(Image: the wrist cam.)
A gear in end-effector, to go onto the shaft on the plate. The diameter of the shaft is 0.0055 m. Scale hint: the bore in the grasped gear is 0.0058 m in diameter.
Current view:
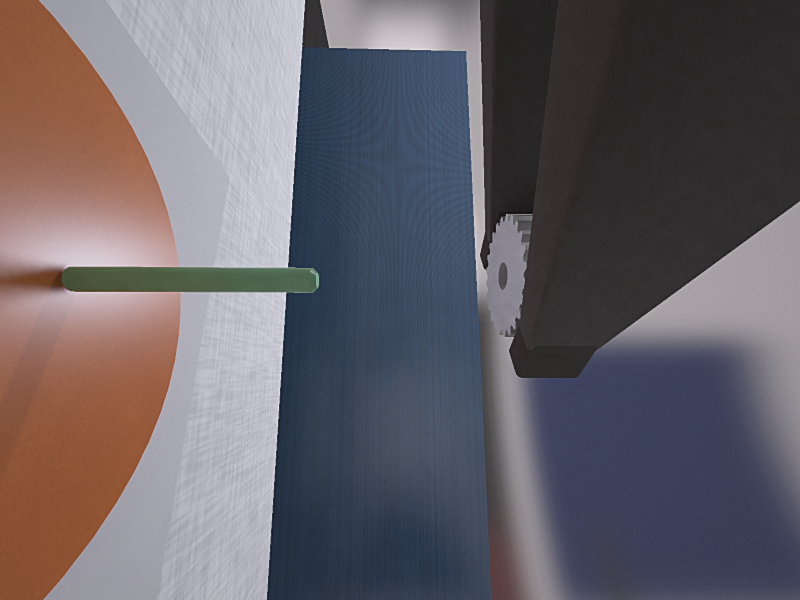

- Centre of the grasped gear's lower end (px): [502, 276]
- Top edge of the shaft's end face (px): [317, 272]
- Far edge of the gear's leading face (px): [487, 276]
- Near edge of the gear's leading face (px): [523, 275]
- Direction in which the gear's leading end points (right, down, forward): [-1.00, 0.00, -0.03]
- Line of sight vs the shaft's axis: 78°
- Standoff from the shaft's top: 0.039 m
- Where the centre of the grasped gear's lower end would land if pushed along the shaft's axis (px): [312, 275]

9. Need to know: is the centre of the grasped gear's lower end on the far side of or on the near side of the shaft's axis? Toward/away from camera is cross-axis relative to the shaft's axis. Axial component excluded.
Near side

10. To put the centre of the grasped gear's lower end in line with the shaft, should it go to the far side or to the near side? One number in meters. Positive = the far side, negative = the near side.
0.005

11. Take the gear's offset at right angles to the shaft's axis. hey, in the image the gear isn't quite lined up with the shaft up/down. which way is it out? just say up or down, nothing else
up

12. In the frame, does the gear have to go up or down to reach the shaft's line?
It has to go down in the frame.
